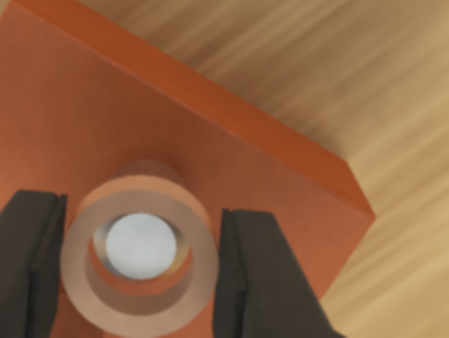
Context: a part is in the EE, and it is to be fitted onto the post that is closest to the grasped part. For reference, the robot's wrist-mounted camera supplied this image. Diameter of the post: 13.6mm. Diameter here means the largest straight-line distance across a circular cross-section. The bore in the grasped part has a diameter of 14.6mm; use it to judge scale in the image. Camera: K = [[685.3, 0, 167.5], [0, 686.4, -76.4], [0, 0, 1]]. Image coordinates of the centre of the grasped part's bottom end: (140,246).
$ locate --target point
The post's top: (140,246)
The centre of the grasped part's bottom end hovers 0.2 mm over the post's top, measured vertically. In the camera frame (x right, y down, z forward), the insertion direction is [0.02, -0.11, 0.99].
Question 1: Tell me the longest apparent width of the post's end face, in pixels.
70 px
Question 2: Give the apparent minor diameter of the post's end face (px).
65 px
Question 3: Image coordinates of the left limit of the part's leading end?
(65,239)
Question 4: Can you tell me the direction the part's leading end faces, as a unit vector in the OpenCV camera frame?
[0.02, -0.11, 0.99]
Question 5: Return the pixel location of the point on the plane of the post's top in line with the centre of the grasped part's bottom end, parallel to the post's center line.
(141,246)
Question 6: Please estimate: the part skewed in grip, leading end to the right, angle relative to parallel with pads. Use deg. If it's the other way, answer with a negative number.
0
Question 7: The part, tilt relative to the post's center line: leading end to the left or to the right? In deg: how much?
0°
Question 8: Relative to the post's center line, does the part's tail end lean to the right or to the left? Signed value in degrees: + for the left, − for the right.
0
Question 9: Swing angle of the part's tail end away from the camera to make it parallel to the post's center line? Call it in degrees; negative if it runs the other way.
0
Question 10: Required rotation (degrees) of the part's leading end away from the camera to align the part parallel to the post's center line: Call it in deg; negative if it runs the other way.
0
